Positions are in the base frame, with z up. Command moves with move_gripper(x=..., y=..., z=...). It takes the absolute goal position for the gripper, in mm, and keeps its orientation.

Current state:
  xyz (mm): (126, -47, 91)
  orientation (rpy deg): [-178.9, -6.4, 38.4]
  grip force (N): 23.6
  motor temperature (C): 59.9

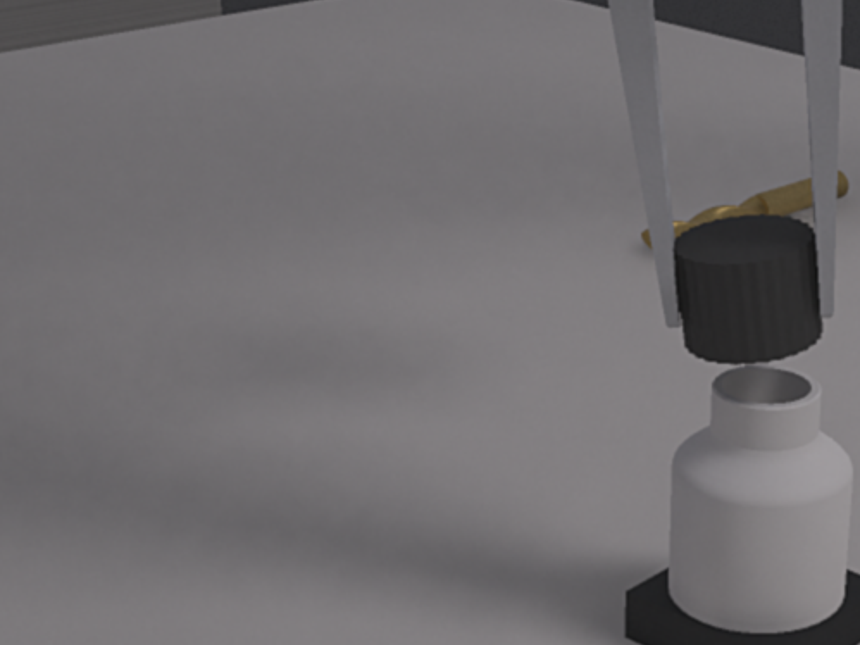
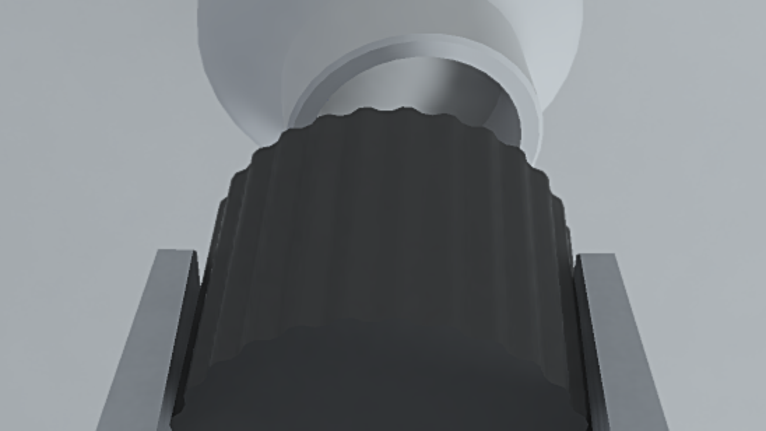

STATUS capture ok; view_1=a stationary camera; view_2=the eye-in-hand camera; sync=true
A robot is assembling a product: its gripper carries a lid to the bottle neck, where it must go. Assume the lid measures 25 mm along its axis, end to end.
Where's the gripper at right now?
(126, -47, 91)
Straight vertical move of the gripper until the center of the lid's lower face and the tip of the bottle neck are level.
move_gripper(x=126, y=-47, z=78)
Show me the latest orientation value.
[-178.9, -6.4, 38.4]
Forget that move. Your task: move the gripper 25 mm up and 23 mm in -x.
move_gripper(x=103, y=-47, z=116)
